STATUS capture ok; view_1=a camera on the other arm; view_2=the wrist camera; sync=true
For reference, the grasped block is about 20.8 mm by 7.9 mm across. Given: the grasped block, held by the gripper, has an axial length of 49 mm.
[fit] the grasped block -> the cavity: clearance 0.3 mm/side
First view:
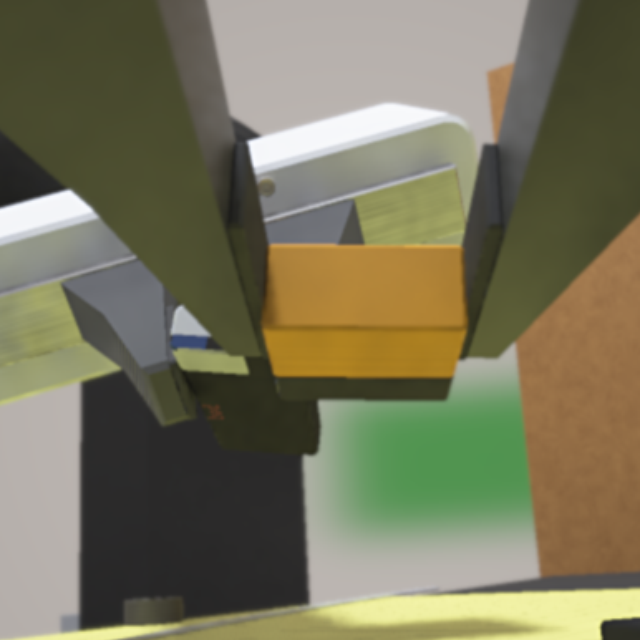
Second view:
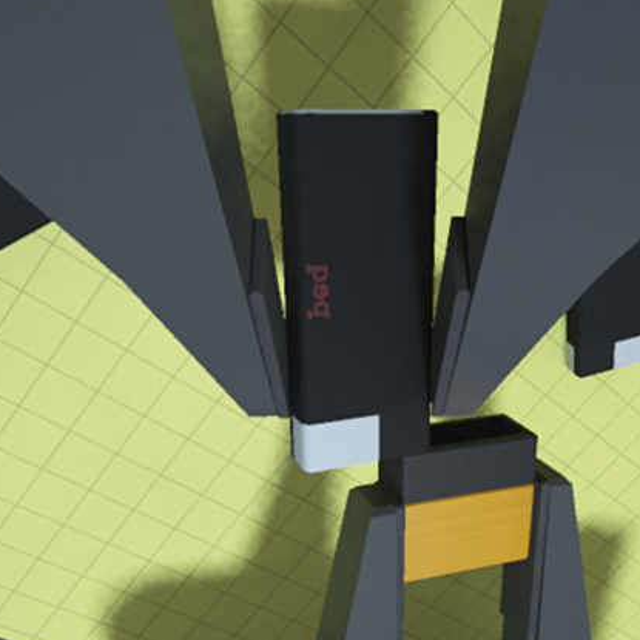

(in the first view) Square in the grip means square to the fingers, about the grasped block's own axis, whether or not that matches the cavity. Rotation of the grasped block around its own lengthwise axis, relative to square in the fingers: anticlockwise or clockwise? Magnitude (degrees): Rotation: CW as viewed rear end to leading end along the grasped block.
anticlockwise, 23°

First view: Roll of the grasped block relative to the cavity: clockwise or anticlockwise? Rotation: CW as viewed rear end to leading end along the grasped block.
anticlockwise

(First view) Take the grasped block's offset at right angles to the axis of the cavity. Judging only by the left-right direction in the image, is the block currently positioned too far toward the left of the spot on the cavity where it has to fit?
Yes

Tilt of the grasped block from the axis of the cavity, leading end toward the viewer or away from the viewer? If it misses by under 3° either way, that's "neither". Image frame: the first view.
neither

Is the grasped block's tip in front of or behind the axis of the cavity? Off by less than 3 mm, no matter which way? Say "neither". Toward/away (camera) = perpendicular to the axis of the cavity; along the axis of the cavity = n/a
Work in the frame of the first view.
behind

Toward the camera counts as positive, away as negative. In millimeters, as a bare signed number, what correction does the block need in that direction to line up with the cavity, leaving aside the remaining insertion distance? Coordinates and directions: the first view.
9
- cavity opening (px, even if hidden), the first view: (363, 364)
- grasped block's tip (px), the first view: (238, 330)
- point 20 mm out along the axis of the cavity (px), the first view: (363, 411)
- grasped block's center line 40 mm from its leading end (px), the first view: (266, 420)
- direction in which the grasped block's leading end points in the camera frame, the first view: [-0.01, -0.38, -0.93]
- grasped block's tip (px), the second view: (360, 454)
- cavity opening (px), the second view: (457, 432)
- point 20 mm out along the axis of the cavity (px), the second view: (462, 315)
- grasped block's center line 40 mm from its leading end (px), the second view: (358, 181)
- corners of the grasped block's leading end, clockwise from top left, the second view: (292, 456), (408, 436), (429, 452), (307, 473)
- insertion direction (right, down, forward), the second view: [0.01, 0.93, 0.38]
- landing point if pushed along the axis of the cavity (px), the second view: (360, 461)
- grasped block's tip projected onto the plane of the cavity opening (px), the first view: (237, 327)
